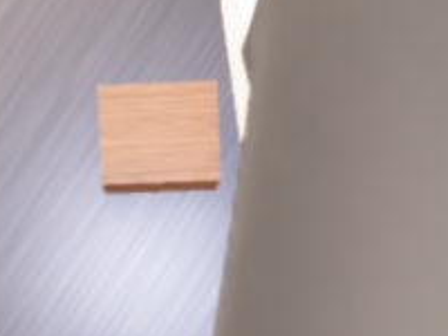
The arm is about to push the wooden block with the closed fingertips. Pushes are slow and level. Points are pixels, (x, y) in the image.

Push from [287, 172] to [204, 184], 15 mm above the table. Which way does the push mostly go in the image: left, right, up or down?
left

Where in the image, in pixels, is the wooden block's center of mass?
[158, 139]

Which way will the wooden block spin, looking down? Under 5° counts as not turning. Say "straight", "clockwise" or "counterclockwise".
clockwise
